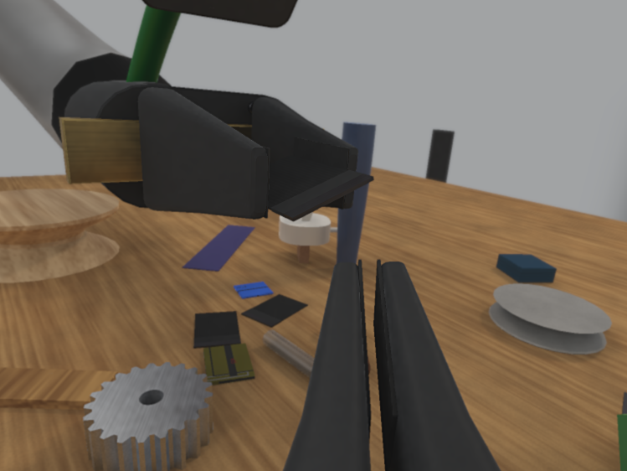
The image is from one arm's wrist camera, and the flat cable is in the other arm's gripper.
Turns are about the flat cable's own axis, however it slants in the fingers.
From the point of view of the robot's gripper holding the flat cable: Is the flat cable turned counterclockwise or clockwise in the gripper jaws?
clockwise
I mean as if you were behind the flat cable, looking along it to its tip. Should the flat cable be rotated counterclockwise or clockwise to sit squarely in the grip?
counterclockwise
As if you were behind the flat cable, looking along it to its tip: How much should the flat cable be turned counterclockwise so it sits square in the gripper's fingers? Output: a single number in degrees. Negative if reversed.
19.2
